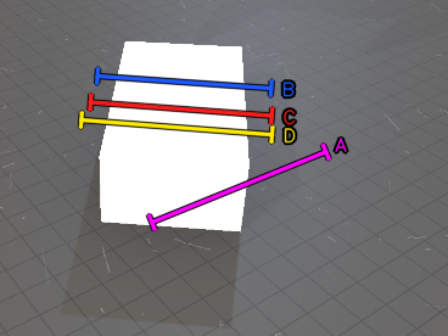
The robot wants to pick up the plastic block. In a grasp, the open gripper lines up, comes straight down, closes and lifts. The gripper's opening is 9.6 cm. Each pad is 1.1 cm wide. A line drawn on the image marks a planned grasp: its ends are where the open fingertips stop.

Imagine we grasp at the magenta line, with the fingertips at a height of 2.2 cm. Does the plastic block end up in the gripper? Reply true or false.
false
